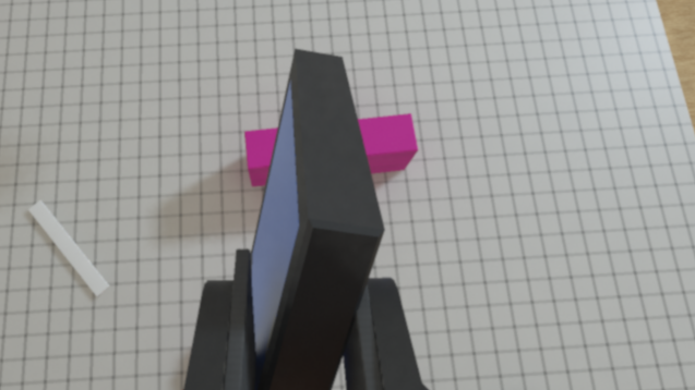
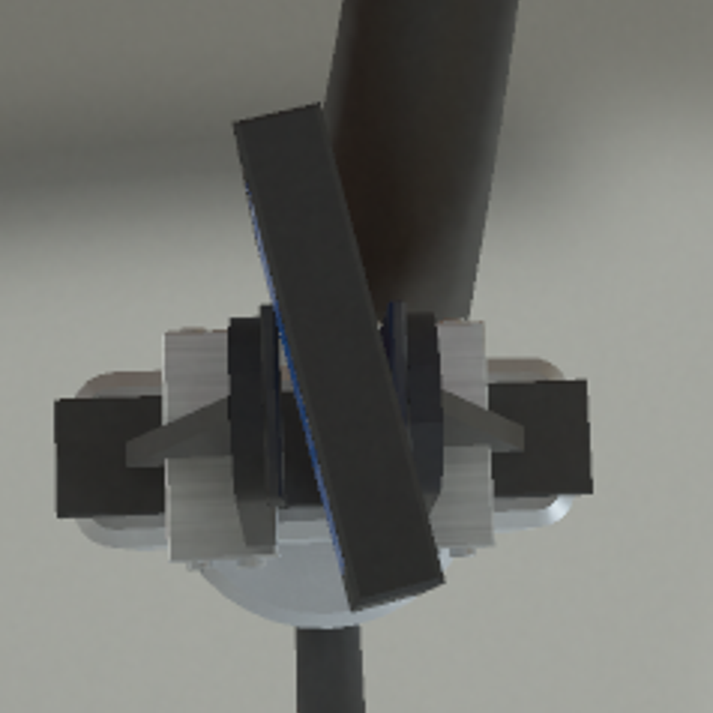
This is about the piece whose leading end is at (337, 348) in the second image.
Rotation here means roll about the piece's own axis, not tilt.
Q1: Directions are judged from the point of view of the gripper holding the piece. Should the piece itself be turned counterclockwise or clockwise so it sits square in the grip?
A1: Counterclockwise
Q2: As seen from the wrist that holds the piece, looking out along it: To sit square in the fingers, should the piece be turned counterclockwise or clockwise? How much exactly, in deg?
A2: Counterclockwise, 12°
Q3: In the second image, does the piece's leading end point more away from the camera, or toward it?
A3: Toward
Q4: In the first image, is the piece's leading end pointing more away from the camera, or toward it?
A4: Away
